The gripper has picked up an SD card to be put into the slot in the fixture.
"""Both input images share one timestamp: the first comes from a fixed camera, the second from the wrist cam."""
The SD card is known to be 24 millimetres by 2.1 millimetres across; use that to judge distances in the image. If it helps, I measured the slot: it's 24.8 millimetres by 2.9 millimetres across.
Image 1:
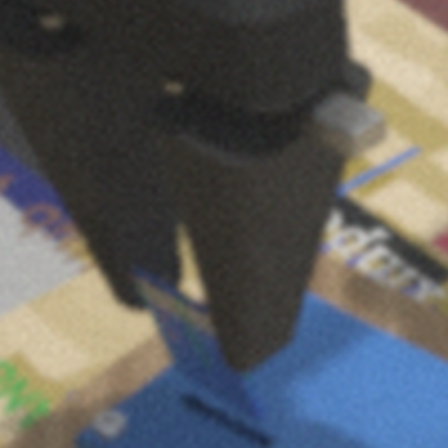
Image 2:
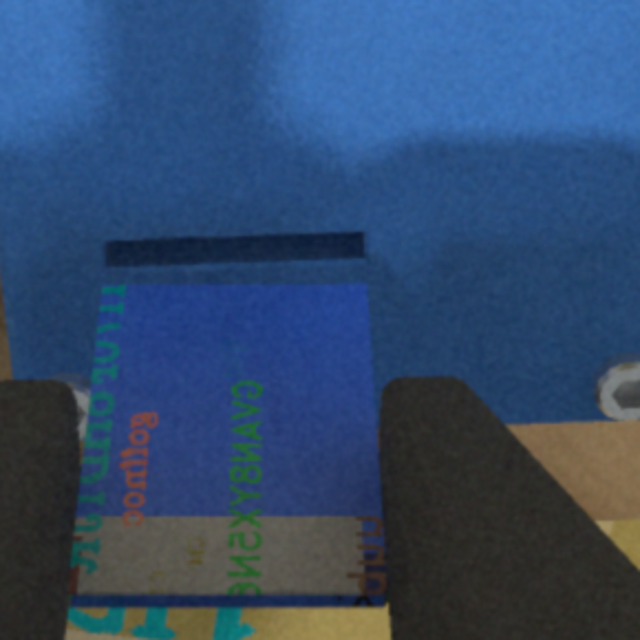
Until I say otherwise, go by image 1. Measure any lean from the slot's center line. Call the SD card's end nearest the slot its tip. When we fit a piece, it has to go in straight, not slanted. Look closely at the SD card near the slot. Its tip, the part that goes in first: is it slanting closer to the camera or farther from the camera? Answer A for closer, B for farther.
B

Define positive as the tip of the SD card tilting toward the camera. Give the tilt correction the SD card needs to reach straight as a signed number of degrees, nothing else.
8

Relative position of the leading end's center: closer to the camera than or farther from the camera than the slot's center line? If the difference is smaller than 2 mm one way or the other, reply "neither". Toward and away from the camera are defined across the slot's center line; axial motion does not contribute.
neither

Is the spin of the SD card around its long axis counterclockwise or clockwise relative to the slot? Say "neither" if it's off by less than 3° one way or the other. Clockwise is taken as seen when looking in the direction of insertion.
neither

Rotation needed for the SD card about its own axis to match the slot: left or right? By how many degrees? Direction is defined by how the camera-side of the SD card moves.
right, 2°

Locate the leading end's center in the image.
[222, 394]

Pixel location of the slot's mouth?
[226, 419]

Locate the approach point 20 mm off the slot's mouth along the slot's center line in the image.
[215, 344]

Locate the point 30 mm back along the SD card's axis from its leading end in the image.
[178, 299]

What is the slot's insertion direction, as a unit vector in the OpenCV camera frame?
[0.11, 0.71, 0.69]

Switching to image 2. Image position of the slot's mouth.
[235, 252]

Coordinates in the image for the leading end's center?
[234, 291]

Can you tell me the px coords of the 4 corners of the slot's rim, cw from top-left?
[103, 243], [365, 234], [365, 260], [106, 270]

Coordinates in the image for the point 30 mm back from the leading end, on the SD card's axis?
[228, 578]

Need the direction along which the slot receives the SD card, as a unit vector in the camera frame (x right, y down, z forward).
[0.00, -0.39, 0.92]

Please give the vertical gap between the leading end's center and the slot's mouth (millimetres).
6.8 mm

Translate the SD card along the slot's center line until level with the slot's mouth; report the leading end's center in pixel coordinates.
[235, 252]

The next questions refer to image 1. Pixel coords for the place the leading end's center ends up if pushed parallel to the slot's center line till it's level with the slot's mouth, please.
[226, 420]
